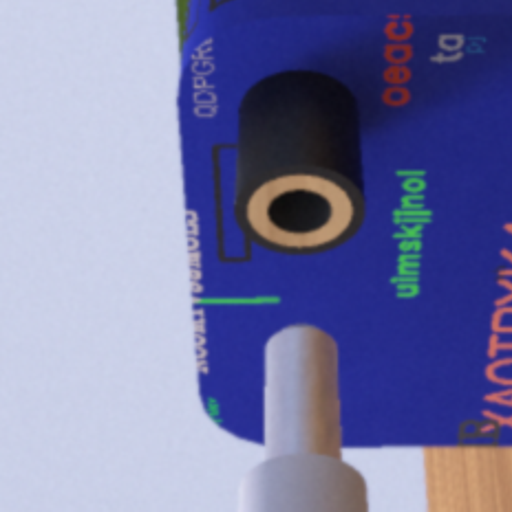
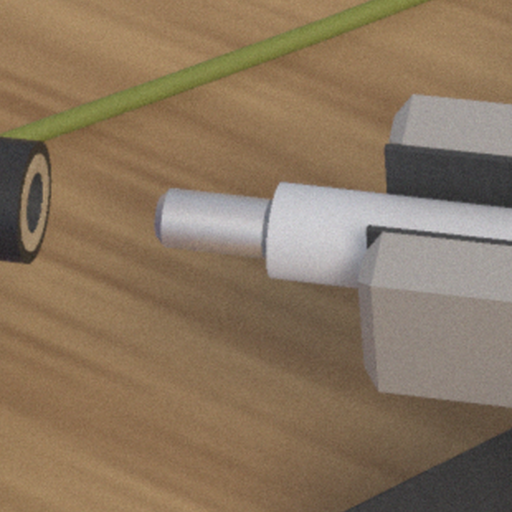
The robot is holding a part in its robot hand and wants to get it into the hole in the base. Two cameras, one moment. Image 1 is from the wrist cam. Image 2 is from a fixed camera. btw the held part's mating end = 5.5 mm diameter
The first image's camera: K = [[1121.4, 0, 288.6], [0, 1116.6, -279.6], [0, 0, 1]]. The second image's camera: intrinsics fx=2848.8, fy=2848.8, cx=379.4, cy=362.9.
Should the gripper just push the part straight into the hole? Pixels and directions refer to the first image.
Yes. It's lined up and straight, so push it straight in.
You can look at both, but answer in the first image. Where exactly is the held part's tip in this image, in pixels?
[301, 339]
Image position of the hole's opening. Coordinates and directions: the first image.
[299, 211]
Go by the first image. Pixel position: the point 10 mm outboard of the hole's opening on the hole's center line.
[300, 317]
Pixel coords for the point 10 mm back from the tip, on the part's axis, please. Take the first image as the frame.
[303, 475]
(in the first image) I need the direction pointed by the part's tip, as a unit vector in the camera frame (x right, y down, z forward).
[0.00, -0.46, 0.89]
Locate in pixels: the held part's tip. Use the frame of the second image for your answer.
[159, 216]
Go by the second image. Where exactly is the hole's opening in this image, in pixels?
[34, 202]
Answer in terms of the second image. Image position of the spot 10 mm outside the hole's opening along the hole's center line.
[139, 214]
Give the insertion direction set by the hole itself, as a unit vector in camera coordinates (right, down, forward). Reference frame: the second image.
[-0.98, -0.12, 0.13]
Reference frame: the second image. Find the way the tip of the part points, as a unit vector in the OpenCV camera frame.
[-0.98, -0.12, 0.13]
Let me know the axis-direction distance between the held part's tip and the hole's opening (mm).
11.9
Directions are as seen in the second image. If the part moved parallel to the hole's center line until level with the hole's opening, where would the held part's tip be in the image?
[34, 202]
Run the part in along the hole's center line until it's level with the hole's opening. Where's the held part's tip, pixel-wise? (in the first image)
[300, 211]
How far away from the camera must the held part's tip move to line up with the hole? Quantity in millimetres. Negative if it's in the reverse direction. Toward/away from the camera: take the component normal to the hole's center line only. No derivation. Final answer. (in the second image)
0.0
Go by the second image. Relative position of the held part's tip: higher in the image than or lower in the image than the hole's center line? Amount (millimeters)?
0.0 mm
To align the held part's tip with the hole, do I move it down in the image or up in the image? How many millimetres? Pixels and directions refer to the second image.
0.0 mm
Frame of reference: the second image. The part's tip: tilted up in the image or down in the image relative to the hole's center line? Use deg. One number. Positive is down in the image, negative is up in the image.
0
